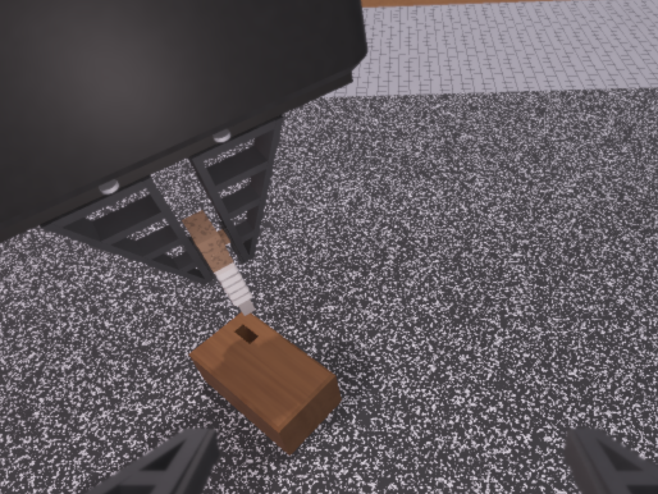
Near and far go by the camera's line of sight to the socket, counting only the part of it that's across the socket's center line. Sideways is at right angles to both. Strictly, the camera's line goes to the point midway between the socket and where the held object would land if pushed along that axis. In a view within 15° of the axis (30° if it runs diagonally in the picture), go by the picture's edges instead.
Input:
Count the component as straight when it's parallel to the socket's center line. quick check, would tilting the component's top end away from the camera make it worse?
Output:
no

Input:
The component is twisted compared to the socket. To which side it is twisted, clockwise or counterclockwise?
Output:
Clockwise

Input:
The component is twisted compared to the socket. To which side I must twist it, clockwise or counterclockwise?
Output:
Counterclockwise

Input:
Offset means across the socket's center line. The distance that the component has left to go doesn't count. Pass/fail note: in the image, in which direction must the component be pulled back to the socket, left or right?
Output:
Left

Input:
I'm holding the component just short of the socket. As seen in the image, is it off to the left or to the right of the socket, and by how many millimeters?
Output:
To the right, 4.3 mm

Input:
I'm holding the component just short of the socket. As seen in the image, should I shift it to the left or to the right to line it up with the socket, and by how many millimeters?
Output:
To the left, 4.3 mm

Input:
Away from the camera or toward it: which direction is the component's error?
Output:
Toward the camera.

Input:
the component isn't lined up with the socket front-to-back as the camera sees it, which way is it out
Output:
forward, toward the camera

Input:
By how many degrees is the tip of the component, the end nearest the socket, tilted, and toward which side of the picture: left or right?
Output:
5° to the right

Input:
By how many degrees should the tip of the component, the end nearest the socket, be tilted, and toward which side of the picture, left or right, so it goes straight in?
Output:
5° to the left
